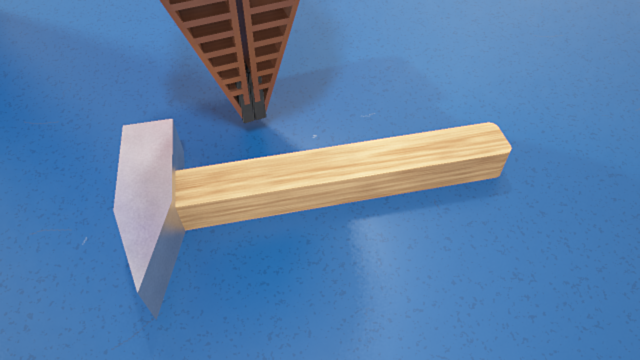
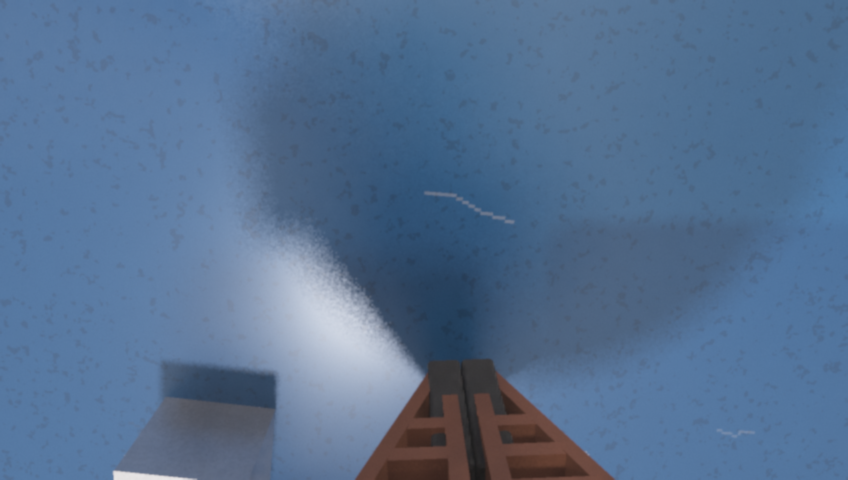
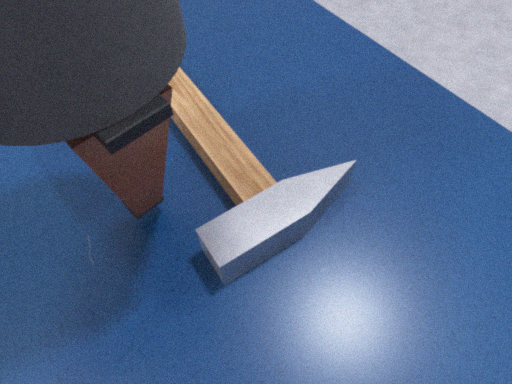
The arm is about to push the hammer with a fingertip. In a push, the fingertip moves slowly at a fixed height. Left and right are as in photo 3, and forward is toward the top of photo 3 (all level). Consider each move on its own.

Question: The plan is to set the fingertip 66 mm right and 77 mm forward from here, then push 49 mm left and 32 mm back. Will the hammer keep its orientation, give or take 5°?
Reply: No.

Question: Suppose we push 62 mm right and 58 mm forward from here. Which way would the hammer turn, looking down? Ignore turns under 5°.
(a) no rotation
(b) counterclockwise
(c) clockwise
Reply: c

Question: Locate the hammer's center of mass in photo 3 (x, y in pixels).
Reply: [262, 208]

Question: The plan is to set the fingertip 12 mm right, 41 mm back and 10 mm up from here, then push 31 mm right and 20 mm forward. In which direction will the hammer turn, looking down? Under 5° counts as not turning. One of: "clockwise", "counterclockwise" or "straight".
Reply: straight

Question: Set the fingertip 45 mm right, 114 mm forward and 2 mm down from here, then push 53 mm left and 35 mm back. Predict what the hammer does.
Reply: It slides, and turns counterclockwise by about 20° (seen from above).

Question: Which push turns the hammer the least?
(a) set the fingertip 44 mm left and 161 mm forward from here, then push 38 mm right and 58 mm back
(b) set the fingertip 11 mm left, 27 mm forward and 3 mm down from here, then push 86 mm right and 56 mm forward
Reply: (a)
